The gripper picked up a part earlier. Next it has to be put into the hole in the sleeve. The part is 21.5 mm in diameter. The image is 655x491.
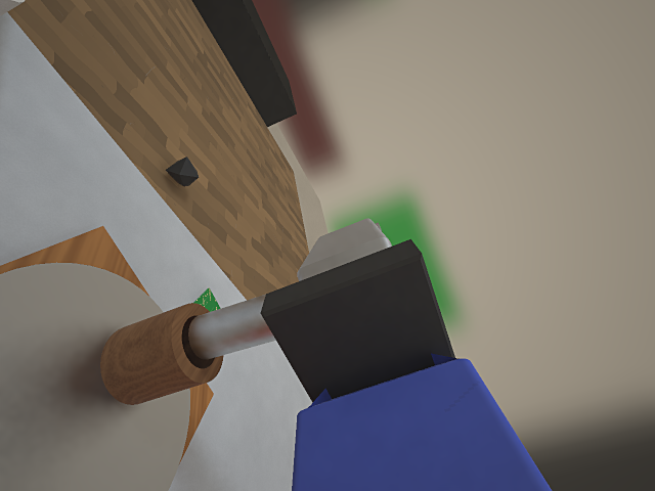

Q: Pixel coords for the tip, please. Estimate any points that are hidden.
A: (204, 336)
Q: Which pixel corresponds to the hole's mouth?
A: (200, 341)
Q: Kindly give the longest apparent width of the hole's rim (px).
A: 54
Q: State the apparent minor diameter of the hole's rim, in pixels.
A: 33
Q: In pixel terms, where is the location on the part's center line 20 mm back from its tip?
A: (239, 326)
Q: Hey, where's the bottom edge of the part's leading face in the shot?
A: (209, 358)
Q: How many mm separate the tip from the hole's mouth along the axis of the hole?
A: 2.1 mm
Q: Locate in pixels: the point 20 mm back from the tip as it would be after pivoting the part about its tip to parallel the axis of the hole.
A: (240, 324)
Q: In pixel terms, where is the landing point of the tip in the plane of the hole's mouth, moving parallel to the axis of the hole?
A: (200, 338)
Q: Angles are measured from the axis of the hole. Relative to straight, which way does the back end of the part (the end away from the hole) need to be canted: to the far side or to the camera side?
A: Far side
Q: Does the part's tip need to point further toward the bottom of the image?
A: Yes
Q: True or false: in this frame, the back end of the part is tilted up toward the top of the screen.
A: False
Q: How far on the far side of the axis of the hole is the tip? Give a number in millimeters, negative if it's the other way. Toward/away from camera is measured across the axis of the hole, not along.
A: 1.0
